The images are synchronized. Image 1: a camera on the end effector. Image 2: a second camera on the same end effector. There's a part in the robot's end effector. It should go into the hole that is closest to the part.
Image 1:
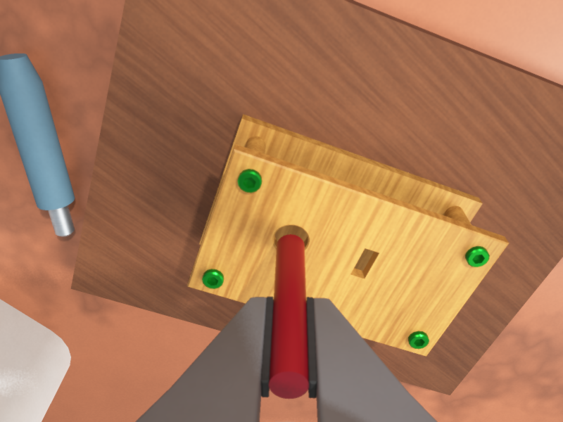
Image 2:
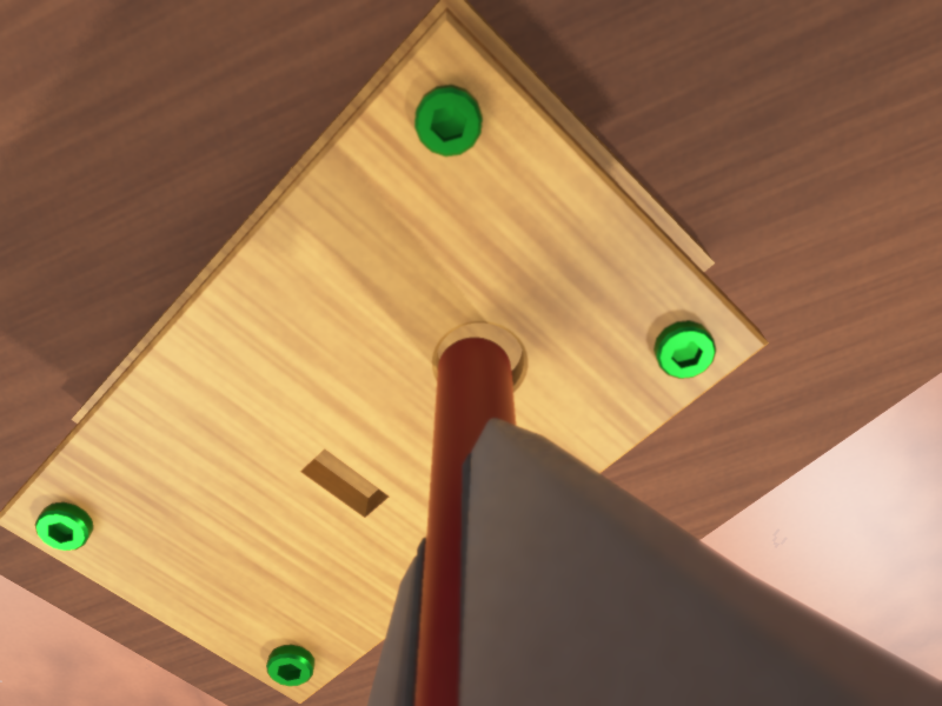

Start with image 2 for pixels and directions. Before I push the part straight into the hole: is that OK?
Yes. It's lined up and straight, so guide it straight in.
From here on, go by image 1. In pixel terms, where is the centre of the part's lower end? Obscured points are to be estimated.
(290, 246)
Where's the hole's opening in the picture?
(290, 240)
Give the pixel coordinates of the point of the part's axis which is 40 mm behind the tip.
(288, 384)
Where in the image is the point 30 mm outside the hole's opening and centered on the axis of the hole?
(289, 332)
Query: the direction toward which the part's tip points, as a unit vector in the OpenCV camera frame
[0.02, -0.50, 0.86]
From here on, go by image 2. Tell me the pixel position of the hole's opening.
(479, 364)
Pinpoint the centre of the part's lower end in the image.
(474, 369)
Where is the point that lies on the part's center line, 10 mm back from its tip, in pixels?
(475, 433)
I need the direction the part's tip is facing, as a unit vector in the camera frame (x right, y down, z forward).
[0.00, -0.48, 0.88]
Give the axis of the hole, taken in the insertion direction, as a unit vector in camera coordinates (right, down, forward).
[0.00, -0.48, 0.88]
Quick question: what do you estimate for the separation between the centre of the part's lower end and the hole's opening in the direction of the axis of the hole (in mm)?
1.5 mm
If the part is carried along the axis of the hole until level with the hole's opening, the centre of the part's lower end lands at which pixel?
(474, 361)
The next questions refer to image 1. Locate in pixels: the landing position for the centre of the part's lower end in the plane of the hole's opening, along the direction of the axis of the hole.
(290, 242)
